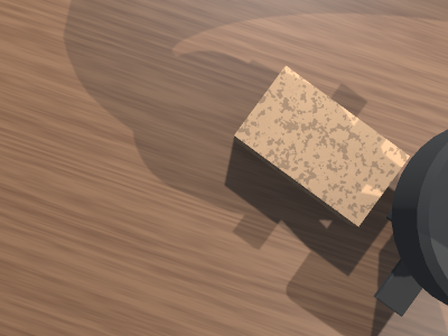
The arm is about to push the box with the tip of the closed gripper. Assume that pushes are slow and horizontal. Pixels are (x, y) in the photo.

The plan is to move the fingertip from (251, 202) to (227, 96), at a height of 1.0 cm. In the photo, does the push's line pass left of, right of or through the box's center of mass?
Left of it

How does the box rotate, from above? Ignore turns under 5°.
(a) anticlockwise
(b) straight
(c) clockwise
c
